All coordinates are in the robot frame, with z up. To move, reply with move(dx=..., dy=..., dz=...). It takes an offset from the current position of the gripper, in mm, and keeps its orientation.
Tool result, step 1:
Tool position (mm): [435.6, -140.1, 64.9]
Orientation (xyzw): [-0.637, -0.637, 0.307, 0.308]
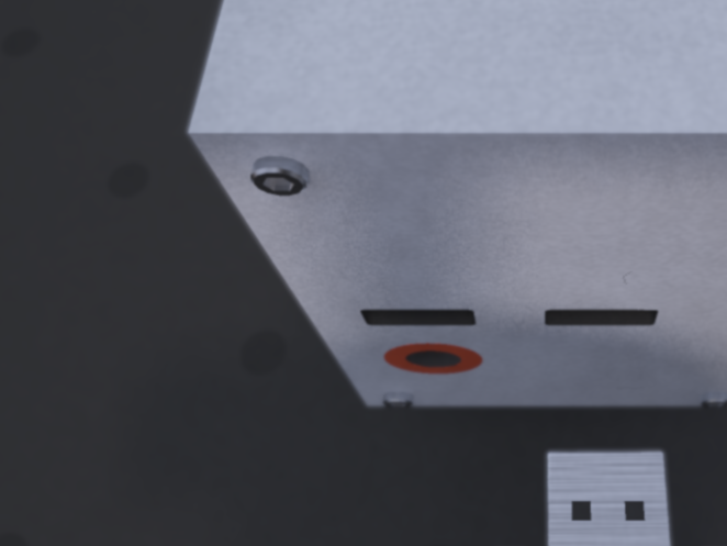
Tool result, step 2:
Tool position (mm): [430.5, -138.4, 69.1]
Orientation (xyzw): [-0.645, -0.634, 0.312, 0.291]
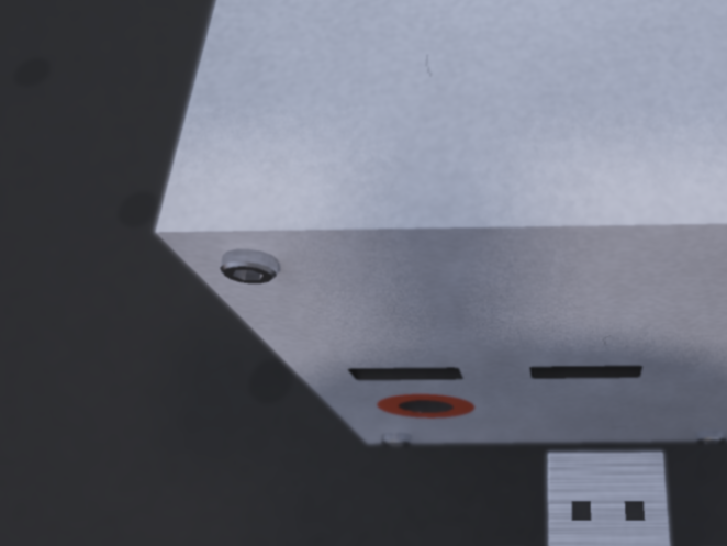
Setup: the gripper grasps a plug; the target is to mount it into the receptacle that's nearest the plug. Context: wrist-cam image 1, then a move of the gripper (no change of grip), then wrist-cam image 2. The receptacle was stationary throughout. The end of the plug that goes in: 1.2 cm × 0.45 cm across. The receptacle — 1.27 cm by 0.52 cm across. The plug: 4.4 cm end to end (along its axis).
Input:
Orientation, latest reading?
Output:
[-0.645, -0.634, 0.312, 0.291]
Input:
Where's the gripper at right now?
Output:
[430.5, -138.4, 69.1]
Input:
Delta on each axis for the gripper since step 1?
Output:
[-5.1, 1.7, 4.2]
